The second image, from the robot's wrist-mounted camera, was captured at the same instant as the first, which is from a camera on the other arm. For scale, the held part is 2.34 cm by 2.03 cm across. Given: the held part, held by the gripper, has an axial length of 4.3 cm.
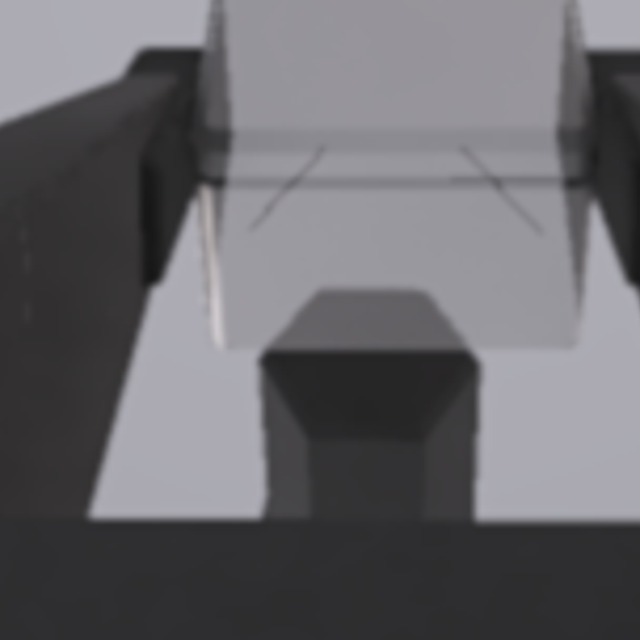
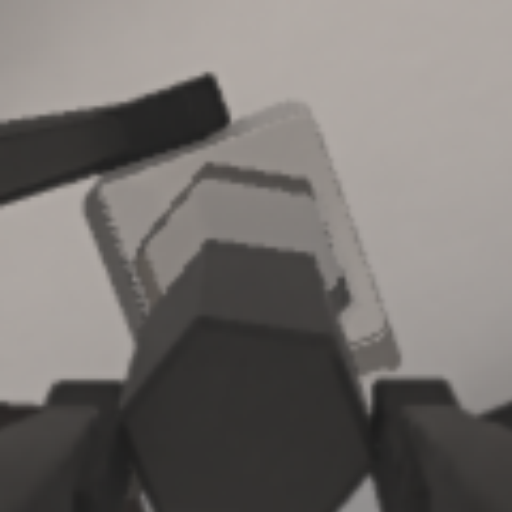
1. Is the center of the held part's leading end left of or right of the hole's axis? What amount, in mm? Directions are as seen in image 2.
right, 1 mm
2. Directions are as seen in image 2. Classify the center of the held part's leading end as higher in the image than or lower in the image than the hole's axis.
lower
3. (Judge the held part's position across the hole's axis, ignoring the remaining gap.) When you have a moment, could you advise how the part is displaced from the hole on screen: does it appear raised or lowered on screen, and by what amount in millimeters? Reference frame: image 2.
Lowered, 3 mm
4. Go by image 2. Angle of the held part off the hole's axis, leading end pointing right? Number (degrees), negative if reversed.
0
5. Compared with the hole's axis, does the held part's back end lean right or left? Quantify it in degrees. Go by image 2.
0°
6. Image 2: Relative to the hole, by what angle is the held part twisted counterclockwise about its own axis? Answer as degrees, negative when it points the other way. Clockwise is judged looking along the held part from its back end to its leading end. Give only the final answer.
1
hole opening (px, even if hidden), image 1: (394,234)
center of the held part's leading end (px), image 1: (369,353)
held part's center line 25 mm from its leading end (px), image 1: (371,506)
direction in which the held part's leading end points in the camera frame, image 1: [-0.01, -0.84, -0.55]
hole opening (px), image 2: (242,283)
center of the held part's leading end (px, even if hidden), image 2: (247,333)
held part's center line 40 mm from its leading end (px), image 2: (248,432)
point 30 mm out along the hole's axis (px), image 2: (241,336)
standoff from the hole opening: 17 mm
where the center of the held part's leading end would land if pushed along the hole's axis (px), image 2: (246,303)
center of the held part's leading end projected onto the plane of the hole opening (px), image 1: (367,236)
